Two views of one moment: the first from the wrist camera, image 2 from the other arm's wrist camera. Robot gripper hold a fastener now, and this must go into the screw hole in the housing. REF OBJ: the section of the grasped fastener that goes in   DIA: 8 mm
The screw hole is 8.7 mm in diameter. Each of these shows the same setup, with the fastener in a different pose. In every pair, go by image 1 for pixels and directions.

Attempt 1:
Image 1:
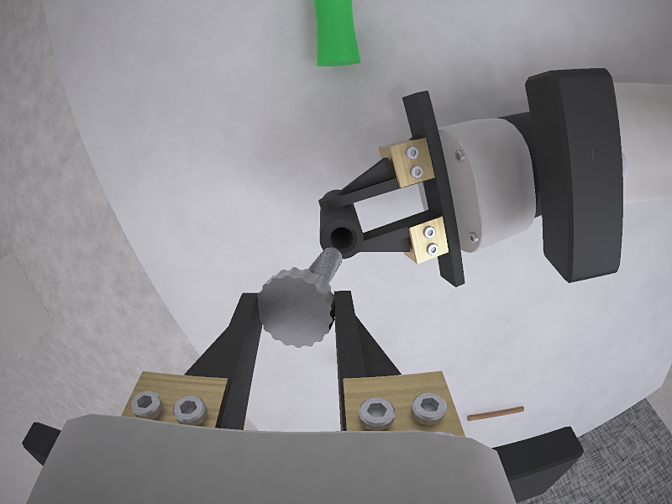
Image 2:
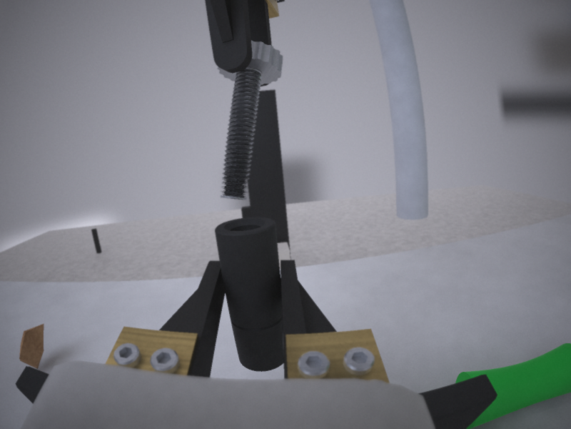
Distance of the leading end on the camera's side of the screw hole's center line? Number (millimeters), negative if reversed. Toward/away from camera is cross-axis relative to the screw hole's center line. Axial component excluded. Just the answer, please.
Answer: -3.8

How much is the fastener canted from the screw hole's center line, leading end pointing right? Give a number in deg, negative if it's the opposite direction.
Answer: 13
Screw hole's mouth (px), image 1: (341,239)
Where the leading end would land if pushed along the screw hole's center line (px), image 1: (331,250)
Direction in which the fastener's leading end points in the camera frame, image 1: [0.20, -0.28, 0.94]
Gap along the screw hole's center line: 6.3 mm

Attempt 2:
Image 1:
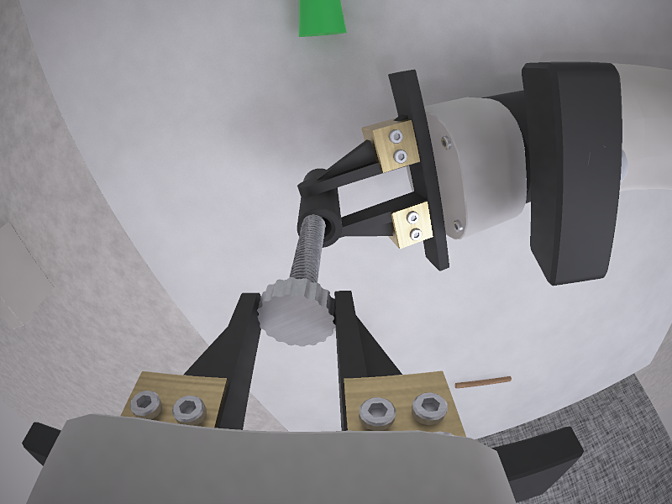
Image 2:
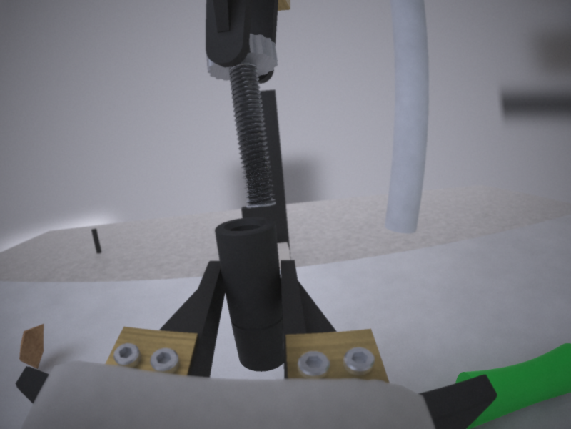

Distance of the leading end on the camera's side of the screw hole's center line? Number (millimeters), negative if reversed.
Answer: 4.4

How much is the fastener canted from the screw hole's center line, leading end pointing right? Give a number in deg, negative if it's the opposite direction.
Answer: 5
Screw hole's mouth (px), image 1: (319,229)
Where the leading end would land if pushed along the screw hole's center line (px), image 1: (314,218)
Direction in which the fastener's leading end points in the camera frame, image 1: [0.06, -0.60, 0.80]
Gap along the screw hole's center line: 4.6 mm

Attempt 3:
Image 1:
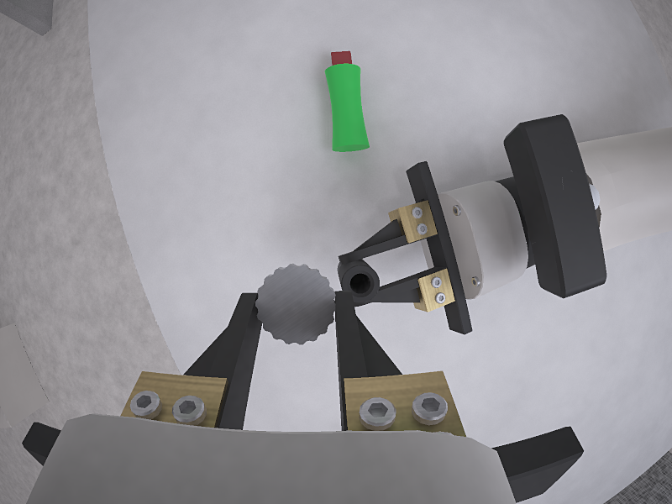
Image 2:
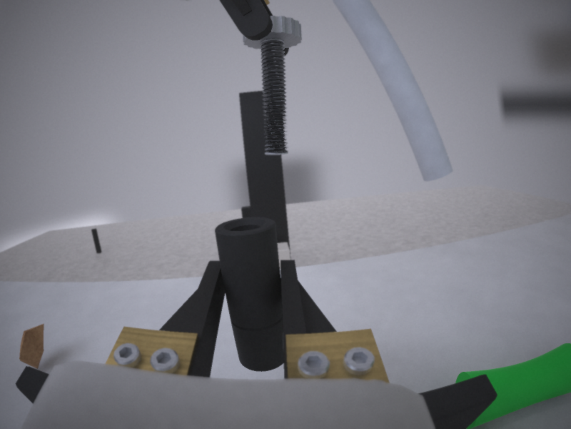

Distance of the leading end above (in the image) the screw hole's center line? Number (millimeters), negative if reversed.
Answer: 3.6

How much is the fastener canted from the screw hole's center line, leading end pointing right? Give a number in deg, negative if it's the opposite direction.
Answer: -2
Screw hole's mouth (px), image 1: (360,284)
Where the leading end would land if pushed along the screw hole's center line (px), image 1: (304,275)
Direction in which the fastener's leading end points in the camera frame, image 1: [-0.06, -0.02, 1.00]
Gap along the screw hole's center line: 17.2 mm
